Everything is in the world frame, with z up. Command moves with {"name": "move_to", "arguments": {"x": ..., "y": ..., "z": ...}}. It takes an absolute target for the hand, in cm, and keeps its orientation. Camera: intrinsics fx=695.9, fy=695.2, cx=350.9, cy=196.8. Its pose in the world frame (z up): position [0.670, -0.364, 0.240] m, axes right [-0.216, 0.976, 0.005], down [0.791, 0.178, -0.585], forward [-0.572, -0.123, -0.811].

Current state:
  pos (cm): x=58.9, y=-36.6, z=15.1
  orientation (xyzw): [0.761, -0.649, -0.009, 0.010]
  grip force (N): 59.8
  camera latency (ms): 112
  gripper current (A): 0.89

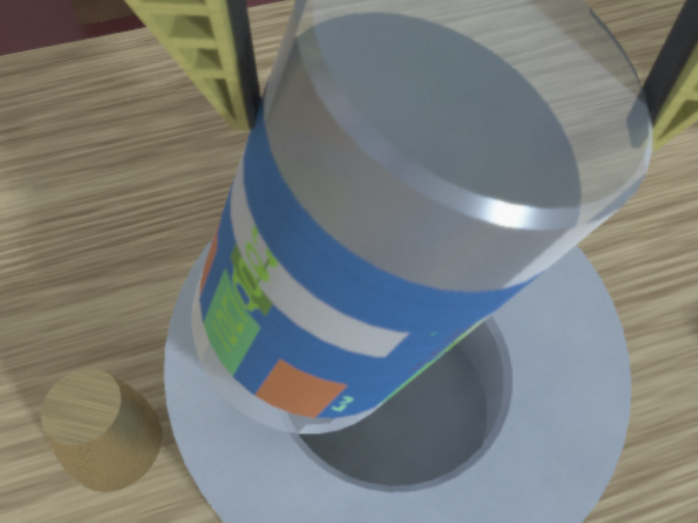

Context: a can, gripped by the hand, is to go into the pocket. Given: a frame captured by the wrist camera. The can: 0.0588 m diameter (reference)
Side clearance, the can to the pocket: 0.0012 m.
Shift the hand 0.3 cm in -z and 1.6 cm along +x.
{"name": "move_to", "arguments": {"x": 60.5, "y": -36.6, "z": 14.8}}

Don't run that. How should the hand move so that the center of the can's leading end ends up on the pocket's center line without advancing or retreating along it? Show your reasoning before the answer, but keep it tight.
Now at x=58.9, y=-36.6, z=15.1
Move by x=0.3, y=2.6, z=0.0
x: 58.9 + 0.3 = 59.2
y: -36.6 + 2.6 = -34.0
z: 15.1 + 0.0 = 15.1
Answer: {"name": "move_to", "arguments": {"x": 59.2, "y": -34.0, "z": 15.1}}
